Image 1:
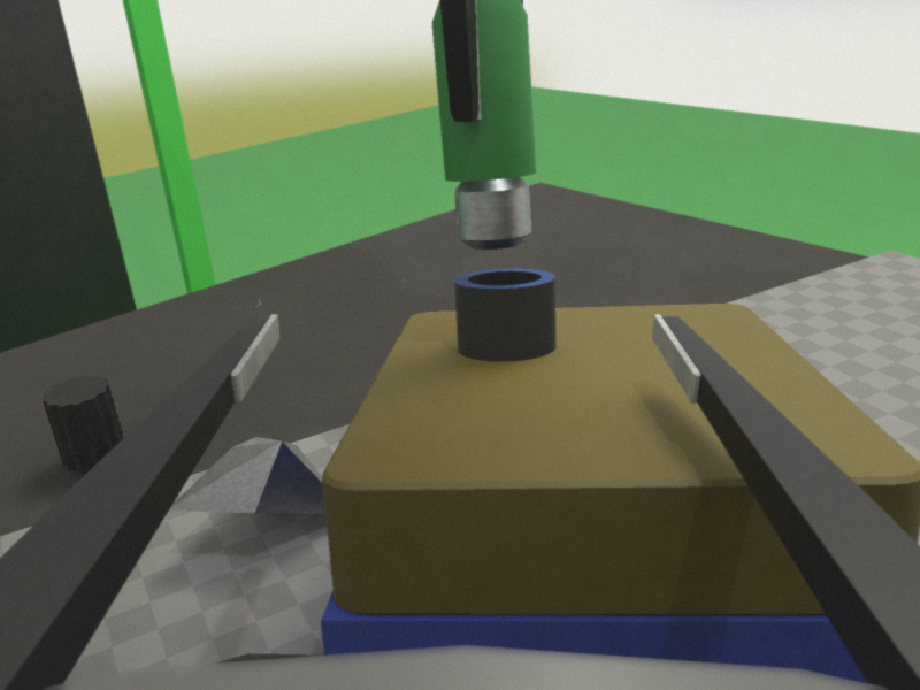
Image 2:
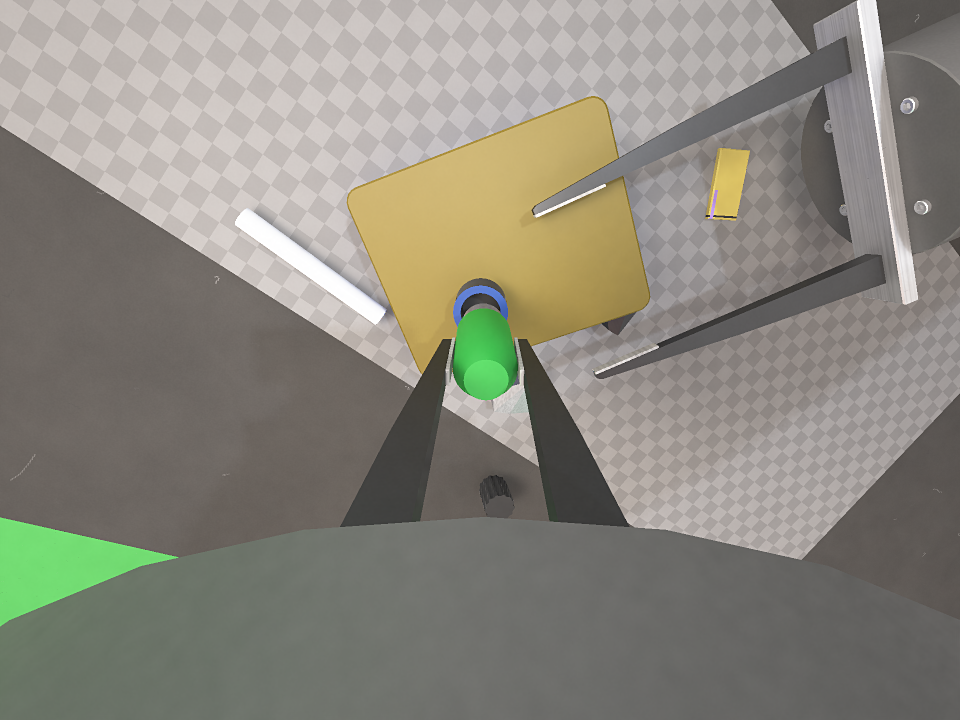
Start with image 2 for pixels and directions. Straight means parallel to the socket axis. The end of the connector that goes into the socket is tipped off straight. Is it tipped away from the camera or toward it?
toward

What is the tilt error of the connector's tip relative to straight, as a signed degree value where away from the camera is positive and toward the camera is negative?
-2°

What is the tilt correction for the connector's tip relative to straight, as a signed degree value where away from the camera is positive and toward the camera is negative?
+2°

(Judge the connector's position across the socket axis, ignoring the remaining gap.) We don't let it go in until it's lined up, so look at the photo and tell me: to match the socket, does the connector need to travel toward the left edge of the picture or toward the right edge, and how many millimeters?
Toward the left edge, 1 mm

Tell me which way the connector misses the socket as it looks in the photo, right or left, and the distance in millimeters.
Right, 1 millimeter

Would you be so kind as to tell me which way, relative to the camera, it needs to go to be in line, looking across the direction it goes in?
Toward the camera

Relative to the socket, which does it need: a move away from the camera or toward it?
toward

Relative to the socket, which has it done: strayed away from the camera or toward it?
away
